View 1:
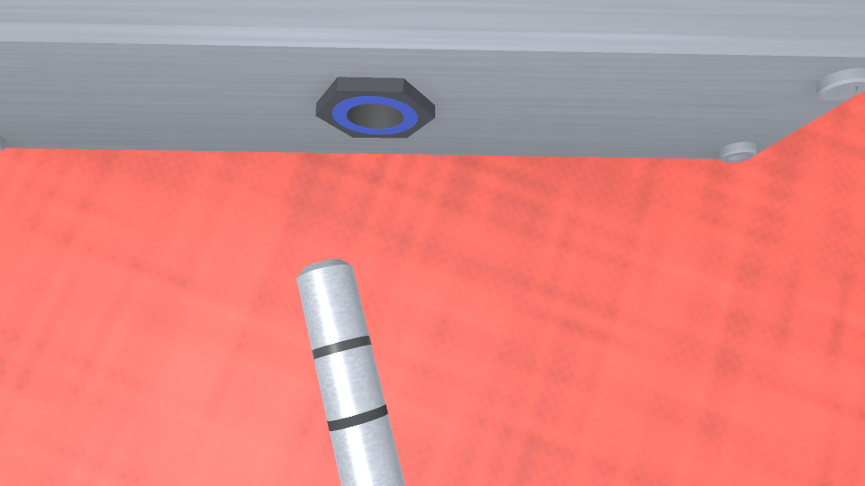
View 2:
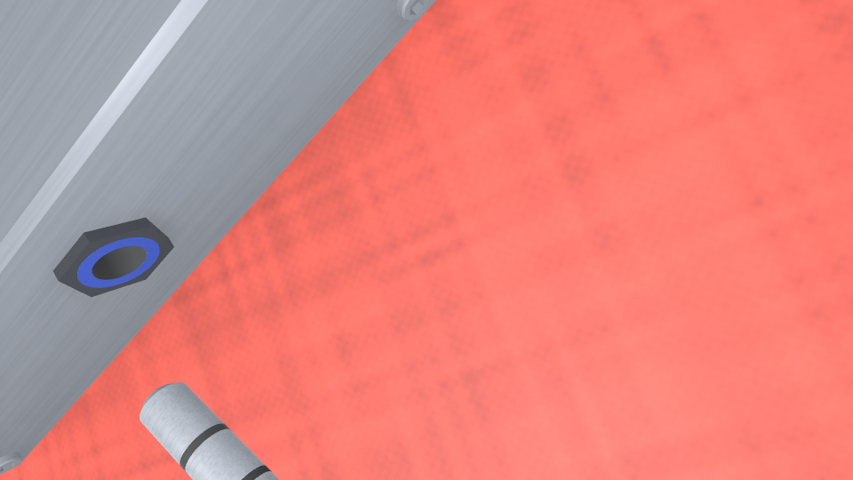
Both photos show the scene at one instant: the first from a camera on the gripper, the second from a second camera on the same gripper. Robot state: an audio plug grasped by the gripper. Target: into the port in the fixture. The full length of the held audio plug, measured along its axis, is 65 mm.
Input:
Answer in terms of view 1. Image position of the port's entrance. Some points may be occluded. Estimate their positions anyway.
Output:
[375, 116]

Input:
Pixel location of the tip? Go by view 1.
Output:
[323, 264]

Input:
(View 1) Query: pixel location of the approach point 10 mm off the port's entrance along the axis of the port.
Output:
[372, 196]

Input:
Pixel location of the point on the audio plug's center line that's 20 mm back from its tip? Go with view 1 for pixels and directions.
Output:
[364, 445]

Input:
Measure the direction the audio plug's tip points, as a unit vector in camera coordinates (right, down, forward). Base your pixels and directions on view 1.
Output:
[-0.26, -0.95, 0.20]

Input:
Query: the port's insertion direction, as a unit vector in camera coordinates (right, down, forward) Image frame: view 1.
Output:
[0.01, -0.98, 0.21]

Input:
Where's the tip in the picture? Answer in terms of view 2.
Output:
[159, 398]

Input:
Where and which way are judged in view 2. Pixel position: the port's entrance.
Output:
[120, 262]

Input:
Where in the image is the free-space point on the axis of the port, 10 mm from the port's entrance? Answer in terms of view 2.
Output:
[154, 321]

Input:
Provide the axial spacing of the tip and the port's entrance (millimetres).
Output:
18.2 mm

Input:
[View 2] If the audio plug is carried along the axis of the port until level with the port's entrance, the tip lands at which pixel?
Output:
[99, 288]

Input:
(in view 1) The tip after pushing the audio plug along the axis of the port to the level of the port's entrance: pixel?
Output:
[331, 116]

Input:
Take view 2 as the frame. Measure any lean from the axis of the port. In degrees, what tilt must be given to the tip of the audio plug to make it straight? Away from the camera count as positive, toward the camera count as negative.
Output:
-11.2°

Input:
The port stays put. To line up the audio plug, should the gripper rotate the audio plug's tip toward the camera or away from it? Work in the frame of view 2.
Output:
Rotate the tip 11.2° toward the camera.

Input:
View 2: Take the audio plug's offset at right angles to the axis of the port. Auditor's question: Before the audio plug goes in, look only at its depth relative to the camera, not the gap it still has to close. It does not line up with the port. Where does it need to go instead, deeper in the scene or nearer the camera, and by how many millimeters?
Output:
Nearer the camera, 3.8 mm

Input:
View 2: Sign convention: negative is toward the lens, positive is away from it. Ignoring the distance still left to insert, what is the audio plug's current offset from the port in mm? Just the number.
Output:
3.8

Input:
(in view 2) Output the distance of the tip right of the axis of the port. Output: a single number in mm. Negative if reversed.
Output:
-3.7

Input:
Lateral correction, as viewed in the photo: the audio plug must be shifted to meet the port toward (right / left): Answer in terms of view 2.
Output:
Right
